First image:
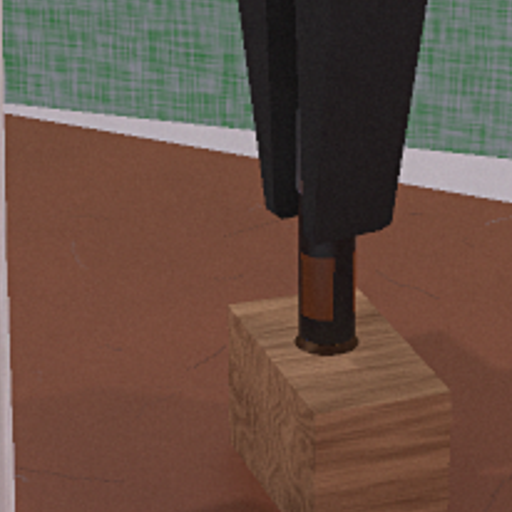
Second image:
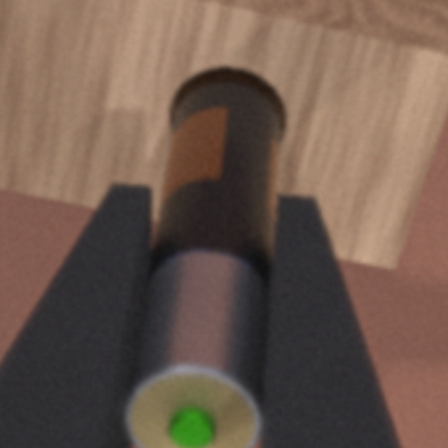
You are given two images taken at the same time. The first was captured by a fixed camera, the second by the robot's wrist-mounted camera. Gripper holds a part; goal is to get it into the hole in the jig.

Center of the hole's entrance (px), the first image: (326, 341)
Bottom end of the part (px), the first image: (327, 333)
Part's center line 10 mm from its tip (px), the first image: (327, 284)
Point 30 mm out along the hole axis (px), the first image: (327, 191)
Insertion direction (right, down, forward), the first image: [-0.03, 0.88, 0.48]
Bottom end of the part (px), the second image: (227, 128)
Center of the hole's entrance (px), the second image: (227, 119)
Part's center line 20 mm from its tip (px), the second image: (213, 243)
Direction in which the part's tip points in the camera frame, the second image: [0.04, -0.61, 0.79]
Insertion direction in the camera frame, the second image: [0.04, -0.61, 0.79]
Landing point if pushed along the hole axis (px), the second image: (227, 119)
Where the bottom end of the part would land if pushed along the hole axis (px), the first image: (327, 341)
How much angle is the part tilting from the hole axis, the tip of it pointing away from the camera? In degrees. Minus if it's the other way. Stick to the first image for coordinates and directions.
0
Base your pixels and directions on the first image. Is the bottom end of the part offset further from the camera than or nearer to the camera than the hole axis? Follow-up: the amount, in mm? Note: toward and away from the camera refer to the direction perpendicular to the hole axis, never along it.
0.0 mm
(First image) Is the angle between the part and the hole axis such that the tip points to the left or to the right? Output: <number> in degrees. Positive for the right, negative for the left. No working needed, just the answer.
0
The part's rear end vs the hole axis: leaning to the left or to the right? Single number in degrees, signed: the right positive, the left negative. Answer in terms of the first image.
0
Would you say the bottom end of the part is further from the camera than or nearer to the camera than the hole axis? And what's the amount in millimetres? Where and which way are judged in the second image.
0.1 mm further
